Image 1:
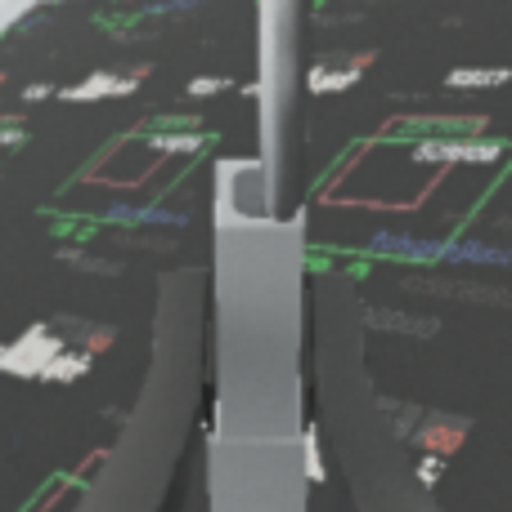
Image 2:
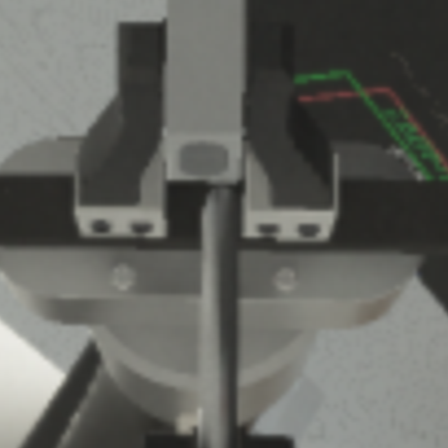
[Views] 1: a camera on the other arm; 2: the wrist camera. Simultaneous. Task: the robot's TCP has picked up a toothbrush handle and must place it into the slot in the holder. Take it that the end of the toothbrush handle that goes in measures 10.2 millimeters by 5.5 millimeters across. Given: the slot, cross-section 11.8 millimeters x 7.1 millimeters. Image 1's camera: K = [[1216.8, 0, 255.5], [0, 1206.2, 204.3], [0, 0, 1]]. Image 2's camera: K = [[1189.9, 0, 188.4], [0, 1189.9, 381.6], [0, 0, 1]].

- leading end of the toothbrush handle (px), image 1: x=282, y=208
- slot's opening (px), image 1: x=259, y=191
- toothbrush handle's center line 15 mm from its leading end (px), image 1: x=284, y=100
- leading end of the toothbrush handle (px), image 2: x=221, y=195
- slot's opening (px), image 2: x=202, y=160
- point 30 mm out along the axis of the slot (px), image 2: x=198, y=364
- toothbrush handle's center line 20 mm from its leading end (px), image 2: x=219, y=325
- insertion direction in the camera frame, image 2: [0.02, -0.97, 0.25]
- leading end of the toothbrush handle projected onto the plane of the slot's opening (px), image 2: x=222, y=180
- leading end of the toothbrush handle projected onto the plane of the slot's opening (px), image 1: x=282, y=223
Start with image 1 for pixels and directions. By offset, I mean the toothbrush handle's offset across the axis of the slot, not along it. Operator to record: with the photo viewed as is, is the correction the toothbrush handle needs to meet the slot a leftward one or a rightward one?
Leftward
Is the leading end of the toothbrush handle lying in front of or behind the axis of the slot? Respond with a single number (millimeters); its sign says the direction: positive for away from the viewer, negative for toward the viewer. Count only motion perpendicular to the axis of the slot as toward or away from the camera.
-7.0
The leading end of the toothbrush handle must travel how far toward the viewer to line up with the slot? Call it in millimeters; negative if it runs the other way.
-7.0
